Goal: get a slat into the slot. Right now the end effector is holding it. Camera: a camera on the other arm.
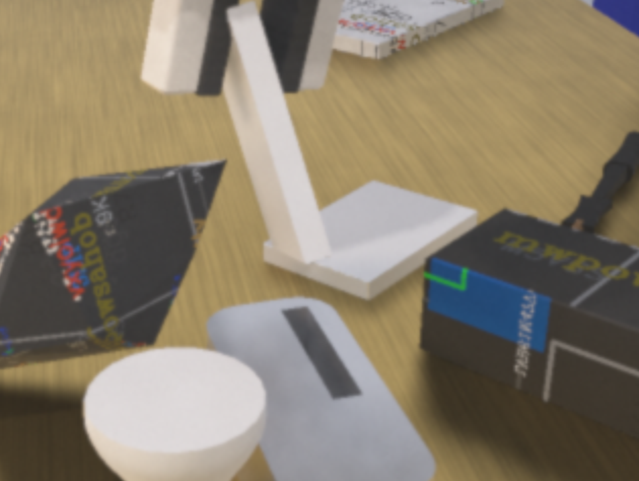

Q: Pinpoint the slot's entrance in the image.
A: (319, 349)
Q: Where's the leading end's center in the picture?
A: (300, 251)
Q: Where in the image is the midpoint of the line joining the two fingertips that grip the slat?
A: (233, 86)
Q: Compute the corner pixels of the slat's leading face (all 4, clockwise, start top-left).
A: (272, 247), (295, 239), (332, 255), (305, 264)
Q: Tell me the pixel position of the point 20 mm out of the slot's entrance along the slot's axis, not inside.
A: (320, 276)
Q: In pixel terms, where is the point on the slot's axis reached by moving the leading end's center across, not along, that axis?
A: (320, 277)
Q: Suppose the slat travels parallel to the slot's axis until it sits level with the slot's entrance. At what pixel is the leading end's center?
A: (300, 321)
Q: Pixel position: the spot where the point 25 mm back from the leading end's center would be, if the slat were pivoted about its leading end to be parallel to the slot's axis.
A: (301, 154)
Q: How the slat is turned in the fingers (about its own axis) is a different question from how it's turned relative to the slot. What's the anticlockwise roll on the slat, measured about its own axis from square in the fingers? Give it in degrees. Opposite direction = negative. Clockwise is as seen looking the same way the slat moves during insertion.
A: -29
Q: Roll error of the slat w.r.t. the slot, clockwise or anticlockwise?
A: clockwise
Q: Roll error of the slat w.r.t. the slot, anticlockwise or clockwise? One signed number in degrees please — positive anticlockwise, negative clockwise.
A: -2
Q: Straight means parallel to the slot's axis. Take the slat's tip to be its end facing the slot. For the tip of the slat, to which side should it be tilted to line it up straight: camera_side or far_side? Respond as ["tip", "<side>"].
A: ["tip", "far_side"]
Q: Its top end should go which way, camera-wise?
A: Toward the camera.
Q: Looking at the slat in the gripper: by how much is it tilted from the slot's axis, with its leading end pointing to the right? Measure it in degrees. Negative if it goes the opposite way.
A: 17
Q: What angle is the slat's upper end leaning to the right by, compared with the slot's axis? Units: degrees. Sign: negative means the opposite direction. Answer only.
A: -17
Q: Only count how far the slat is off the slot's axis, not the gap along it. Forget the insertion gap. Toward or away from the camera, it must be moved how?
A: Toward the camera
